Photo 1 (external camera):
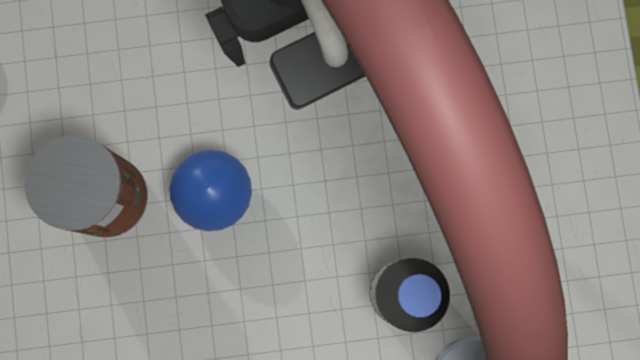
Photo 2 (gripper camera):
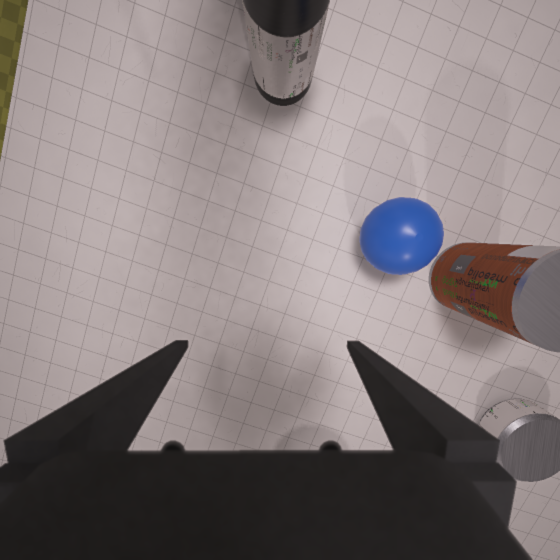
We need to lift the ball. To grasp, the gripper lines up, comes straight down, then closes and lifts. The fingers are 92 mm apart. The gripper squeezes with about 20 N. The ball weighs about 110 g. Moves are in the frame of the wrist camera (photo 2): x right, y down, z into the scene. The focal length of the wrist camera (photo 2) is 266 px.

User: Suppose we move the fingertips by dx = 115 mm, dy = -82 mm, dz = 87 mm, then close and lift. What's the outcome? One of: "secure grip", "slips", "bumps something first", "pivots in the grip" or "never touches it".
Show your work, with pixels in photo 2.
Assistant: Open fingertips: (348, 230) and (449, 231)
Their height above the table: 40 mm
Way in: clear.
The fingers overlap it by 30 mm from their tips.
Width at the pads: 68 mm
Once gripped, the pads press on it about 15° from head-on.
Weight: about 110 g
Center of mass: (399, 236), 6 mm horizontally from the middle of where it's gripped
The pads can hold that.
Answer: secure grip
